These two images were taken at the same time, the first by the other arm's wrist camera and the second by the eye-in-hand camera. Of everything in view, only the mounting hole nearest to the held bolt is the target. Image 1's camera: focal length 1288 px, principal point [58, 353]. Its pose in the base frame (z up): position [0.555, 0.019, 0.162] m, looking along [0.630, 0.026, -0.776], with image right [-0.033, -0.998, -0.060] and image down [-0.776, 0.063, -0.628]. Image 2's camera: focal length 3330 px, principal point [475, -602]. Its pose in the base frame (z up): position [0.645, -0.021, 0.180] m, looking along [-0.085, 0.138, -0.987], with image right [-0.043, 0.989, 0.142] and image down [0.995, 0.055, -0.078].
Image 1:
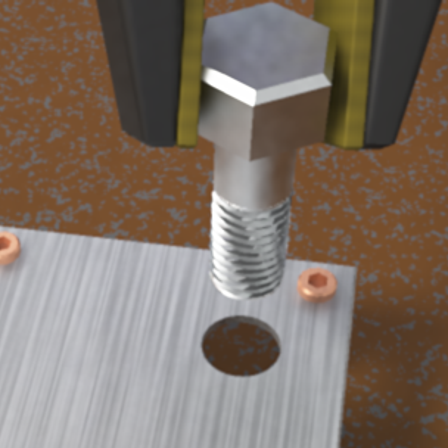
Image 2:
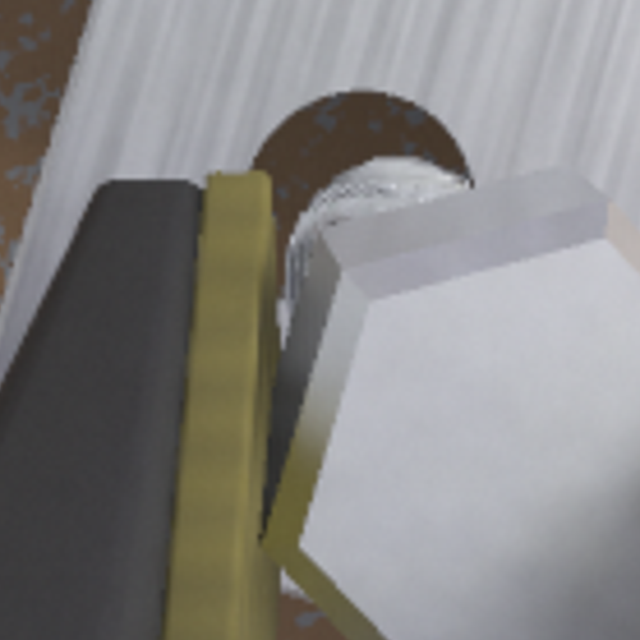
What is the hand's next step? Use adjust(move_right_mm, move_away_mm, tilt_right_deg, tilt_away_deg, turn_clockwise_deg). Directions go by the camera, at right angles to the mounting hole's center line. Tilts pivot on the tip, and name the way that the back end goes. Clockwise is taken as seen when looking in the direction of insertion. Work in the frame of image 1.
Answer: adjust(0.1, -0.3, 0, 0, 0)
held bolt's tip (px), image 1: [246, 274]
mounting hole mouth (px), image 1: [241, 345]
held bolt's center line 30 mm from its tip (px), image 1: [259, 98]
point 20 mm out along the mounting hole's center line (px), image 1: [248, 247]
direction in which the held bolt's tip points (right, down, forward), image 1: [0.06, 0.62, 0.78]
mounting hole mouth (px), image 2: [359, 209]
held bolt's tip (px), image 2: [395, 271]
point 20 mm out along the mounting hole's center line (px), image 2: [411, 287]
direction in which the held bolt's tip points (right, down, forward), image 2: [-0.14, 0.08, 0.99]
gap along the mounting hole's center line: 14.5 mm
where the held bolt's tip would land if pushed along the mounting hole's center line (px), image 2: [359, 216]
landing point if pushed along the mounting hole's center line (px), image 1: [240, 343]
